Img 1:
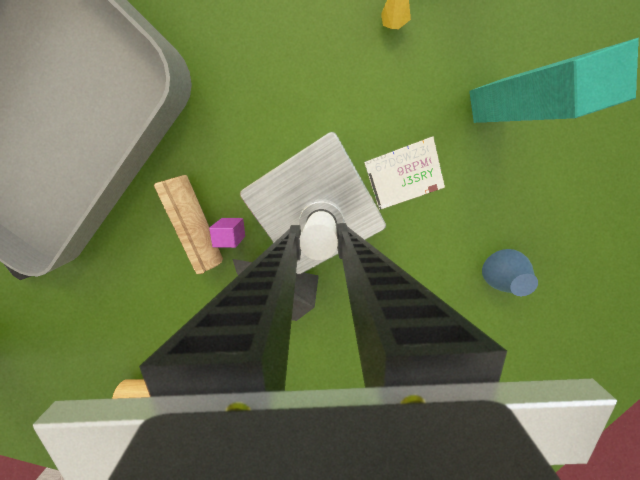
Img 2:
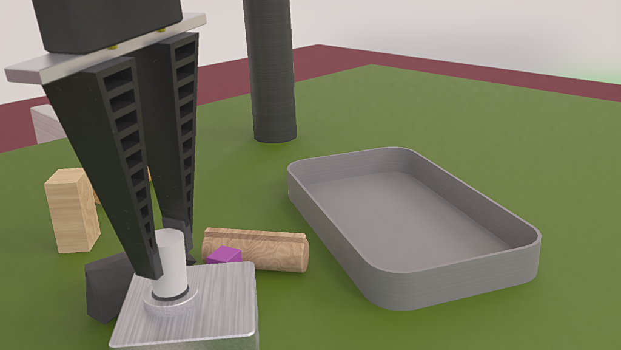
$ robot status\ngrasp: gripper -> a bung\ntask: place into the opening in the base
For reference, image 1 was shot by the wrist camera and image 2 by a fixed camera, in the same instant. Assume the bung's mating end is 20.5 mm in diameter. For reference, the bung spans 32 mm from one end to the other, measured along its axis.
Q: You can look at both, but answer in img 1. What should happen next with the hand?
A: It's lined up and straight, so push it straight in.

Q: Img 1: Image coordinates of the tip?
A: (321, 224)

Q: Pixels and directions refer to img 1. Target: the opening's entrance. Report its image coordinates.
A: (321, 224)

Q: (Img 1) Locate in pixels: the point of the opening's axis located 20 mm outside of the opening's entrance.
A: (319, 234)

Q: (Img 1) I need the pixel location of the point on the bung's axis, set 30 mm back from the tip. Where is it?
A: (318, 241)

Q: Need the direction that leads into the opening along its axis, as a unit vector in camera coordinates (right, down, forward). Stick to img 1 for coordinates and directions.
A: [0.06, -0.37, 0.93]

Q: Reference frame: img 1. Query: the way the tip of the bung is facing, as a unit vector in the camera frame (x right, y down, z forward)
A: [0.06, -0.37, 0.93]

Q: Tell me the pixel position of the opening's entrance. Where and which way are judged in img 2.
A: (170, 290)

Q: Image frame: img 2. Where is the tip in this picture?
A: (170, 287)

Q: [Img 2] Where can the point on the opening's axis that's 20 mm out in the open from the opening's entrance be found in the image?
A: (166, 259)

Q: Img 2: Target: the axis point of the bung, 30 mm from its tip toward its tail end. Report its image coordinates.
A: (163, 240)

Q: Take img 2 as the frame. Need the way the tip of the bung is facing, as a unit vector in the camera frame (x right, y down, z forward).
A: [0.03, 0.93, 0.37]

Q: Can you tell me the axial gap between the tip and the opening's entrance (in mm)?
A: 2.0 mm

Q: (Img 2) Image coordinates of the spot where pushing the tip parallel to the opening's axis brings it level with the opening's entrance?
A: (170, 290)

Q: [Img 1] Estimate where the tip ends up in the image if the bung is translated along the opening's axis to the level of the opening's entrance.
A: (321, 223)

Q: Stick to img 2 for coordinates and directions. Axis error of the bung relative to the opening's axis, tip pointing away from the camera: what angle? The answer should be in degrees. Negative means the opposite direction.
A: 0
